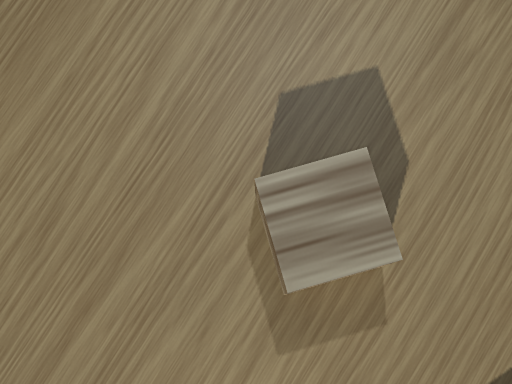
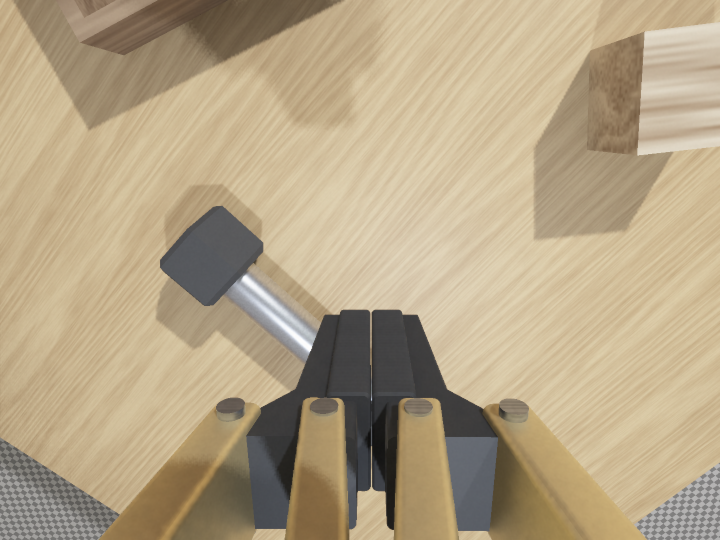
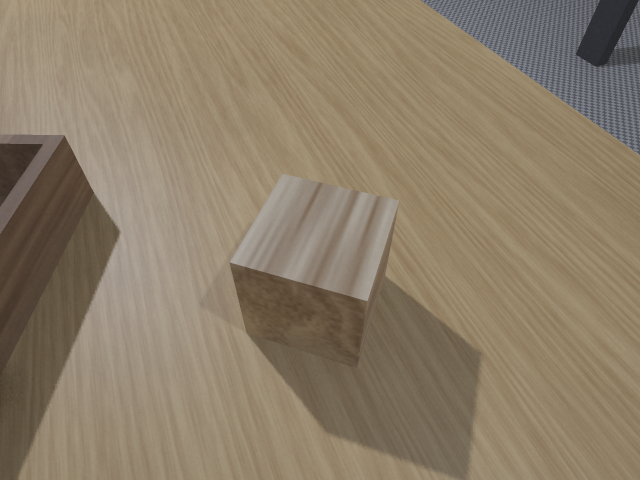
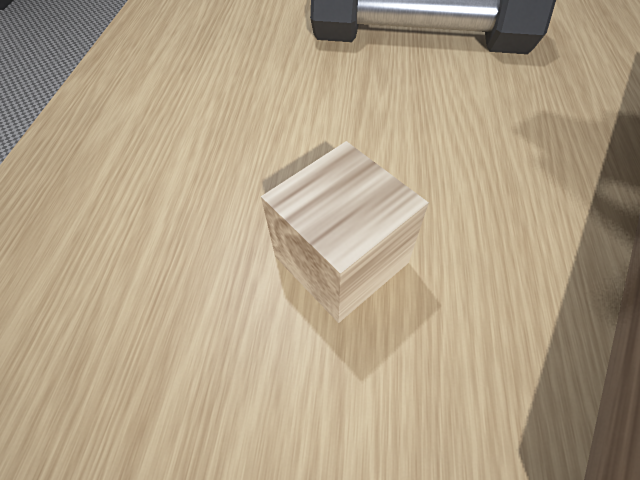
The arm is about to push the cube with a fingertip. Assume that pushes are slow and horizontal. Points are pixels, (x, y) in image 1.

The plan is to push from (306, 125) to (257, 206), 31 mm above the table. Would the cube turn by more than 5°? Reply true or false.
true
